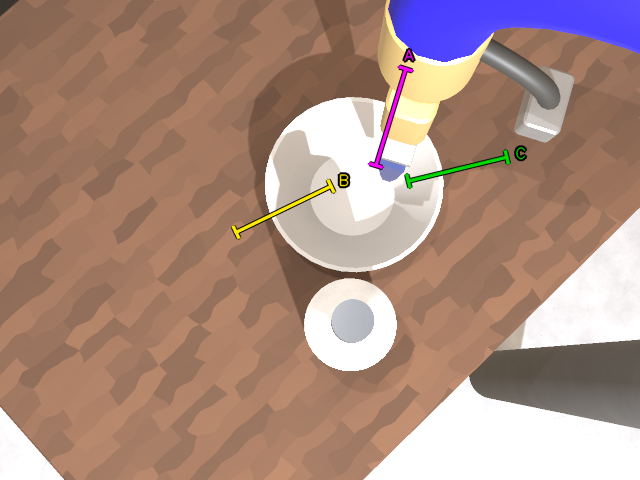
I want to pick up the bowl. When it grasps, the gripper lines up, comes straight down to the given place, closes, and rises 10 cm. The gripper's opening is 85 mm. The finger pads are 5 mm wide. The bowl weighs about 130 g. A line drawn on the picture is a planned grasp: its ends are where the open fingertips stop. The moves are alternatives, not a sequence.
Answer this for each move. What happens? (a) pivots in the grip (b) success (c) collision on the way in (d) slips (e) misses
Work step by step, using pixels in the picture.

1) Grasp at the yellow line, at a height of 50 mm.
Open fingertips: [236, 232] and [331, 186]
Way in: clear.
Between the pads: nothing. They close 3 mm short of it.
Answer: e

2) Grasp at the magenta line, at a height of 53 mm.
Open fingertips: [375, 165] and [405, 68]
Way in: clear.
Between the pads: nothing. They close 6 mm short of it.
Answer: e
